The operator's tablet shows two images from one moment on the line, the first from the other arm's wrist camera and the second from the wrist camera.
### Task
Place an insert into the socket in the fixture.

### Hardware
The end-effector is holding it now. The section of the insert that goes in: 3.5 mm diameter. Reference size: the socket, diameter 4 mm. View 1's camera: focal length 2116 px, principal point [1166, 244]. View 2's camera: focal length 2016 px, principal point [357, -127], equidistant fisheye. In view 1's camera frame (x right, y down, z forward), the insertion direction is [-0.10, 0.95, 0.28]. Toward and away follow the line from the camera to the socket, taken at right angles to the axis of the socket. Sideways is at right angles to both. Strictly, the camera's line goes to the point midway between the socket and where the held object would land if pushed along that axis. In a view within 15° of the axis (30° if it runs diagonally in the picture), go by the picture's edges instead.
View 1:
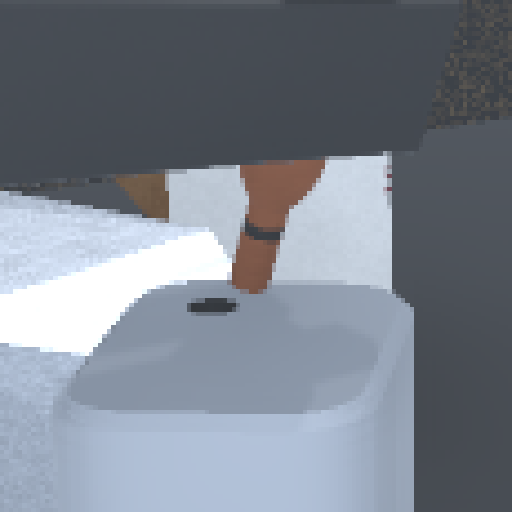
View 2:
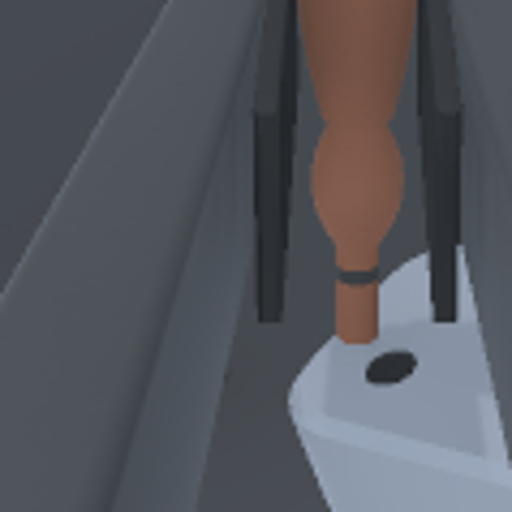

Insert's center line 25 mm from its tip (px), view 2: [357, 53]
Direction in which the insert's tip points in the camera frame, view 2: [0.00, 0.96, 0.29]
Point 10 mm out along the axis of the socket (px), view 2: [354, 271]
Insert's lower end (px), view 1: [248, 283]
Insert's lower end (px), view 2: [357, 334]
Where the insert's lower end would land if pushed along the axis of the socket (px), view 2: [359, 341]
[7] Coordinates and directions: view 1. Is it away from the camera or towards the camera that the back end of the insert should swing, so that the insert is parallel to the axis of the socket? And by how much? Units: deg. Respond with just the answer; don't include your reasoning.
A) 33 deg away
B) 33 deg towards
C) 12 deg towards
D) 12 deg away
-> D
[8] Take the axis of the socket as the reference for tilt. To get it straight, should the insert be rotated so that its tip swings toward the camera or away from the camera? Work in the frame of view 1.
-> Toward the camera
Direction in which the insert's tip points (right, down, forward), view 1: [-0.39, 0.85, 0.35]
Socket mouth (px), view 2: [390, 368]
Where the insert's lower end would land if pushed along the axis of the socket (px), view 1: [248, 290]
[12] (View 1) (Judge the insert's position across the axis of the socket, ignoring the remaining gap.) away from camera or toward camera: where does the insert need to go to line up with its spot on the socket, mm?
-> toward camera, 4 mm
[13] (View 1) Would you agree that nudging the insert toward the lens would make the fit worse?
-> No
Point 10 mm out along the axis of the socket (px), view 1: [209, 199]
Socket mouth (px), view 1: [212, 306]
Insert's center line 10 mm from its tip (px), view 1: [273, 190]
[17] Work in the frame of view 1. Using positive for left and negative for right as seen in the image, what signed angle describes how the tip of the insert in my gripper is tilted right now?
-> 13°
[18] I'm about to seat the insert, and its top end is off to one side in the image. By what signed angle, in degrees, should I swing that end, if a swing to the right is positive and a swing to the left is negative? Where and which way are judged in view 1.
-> -13°
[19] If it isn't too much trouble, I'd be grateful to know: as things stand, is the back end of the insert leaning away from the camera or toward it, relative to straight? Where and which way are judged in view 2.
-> Away
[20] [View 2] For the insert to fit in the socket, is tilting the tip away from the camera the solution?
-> Yes
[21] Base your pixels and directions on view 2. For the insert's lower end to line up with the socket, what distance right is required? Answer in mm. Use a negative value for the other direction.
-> 2
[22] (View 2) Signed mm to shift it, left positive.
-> -2 mm
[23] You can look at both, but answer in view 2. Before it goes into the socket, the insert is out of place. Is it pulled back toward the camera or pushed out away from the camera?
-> Pushed out
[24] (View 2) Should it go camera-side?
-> Yes.
